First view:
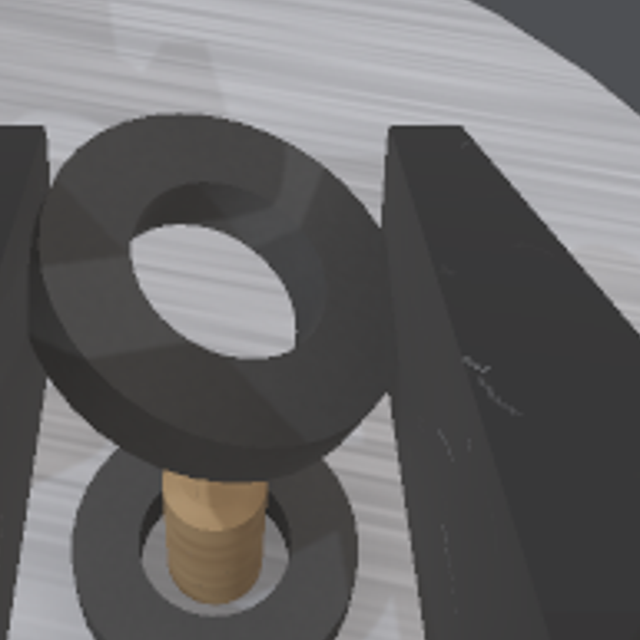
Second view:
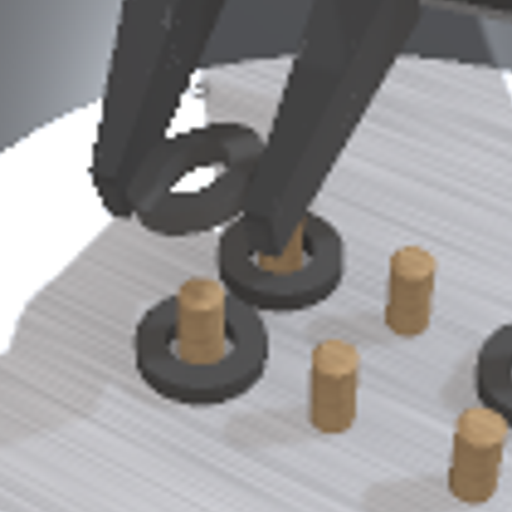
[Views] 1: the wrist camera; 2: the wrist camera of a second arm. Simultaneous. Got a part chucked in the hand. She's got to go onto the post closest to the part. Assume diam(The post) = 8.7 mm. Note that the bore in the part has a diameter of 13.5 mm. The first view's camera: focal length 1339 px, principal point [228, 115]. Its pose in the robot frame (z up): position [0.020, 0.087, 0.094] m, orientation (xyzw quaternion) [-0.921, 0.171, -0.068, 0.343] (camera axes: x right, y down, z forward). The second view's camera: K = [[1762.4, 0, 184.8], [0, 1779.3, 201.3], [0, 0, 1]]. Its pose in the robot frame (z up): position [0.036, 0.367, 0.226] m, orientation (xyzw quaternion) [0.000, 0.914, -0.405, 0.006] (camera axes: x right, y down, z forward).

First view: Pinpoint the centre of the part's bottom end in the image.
[203, 307]
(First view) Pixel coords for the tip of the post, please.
[215, 473]
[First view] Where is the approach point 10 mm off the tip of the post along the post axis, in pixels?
[214, 413]
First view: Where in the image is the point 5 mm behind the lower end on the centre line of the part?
[230, 267]
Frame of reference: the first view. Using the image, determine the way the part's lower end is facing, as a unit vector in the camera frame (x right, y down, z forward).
[-0.36, 0.62, 0.70]
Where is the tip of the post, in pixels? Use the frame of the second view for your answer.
[200, 288]
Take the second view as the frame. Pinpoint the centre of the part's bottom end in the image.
[204, 189]
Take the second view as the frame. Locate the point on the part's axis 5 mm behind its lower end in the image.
[194, 167]
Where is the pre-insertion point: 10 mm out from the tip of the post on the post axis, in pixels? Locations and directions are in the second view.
[200, 249]
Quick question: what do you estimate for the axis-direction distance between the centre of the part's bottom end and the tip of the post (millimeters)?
25 mm
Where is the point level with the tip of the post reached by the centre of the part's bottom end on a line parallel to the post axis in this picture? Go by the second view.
[204, 289]
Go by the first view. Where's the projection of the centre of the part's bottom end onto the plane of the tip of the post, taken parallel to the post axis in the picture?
[205, 473]
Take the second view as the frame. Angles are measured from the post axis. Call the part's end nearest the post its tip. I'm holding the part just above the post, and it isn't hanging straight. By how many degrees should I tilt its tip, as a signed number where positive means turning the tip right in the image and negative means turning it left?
-19°
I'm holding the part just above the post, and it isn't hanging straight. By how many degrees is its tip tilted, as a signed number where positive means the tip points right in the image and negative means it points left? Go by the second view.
19°
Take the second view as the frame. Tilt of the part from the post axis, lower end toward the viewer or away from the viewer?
Toward
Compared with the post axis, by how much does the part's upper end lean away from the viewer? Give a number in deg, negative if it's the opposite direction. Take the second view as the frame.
7
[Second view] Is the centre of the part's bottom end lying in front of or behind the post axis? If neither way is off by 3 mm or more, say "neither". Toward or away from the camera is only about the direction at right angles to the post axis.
neither
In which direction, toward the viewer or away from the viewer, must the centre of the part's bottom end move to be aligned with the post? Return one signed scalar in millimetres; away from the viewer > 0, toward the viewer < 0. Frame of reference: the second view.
0
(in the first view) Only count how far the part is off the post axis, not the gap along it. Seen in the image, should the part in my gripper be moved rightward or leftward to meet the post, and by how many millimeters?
Rightward, 1 mm
